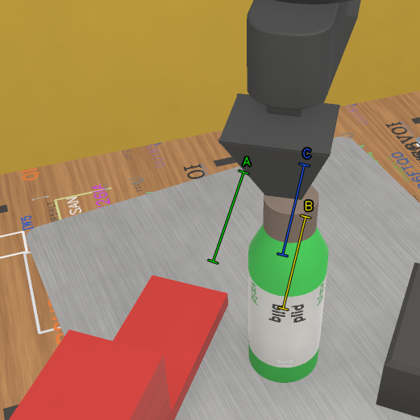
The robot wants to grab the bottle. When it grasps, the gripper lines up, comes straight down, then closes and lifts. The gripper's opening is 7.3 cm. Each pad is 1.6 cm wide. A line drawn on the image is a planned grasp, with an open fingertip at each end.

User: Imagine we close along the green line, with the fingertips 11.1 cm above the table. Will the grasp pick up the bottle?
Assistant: No
